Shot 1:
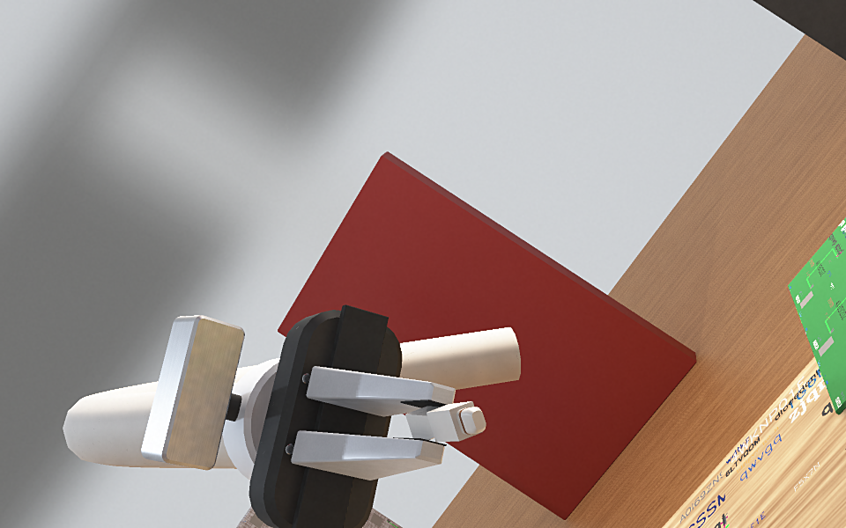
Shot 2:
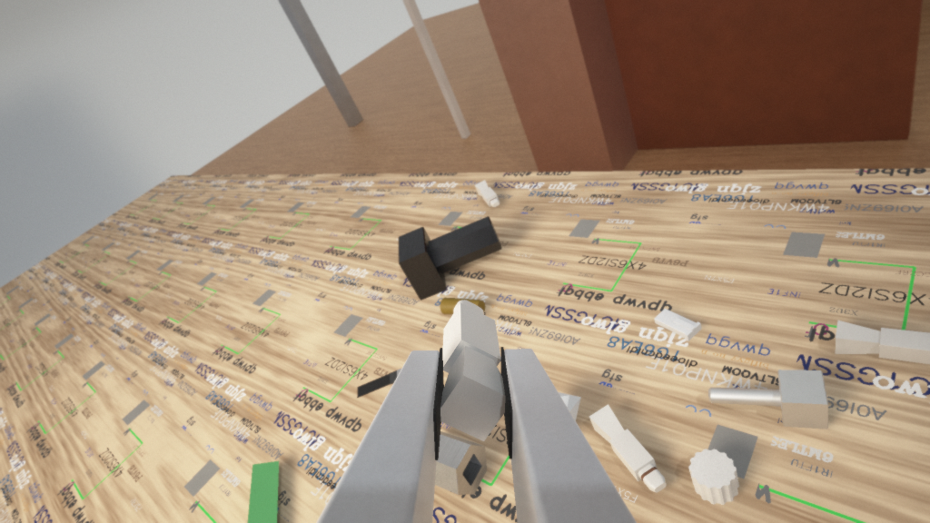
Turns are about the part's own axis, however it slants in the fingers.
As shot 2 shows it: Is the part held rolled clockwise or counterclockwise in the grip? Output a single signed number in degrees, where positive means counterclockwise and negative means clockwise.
-31
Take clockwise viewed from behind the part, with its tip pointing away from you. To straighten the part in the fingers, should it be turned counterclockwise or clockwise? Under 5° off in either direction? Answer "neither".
Counterclockwise
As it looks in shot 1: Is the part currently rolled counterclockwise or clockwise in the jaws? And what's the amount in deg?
31° counterclockwise
